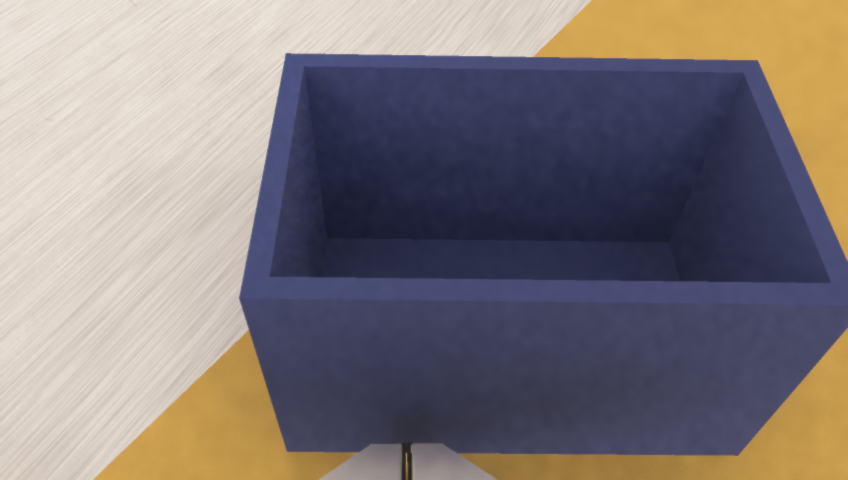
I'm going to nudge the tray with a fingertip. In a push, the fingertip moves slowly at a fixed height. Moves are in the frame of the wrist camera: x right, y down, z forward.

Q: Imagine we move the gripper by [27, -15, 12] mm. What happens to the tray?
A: It slides, and turns counterclockwise by about 10° (seen from above).

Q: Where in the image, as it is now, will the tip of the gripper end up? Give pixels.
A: [541, 388]

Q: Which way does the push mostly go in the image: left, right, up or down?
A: right

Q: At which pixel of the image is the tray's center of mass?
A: [515, 272]

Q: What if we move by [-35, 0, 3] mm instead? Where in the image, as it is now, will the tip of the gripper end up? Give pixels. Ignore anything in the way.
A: [223, 474]

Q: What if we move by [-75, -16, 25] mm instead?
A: [68, 368]
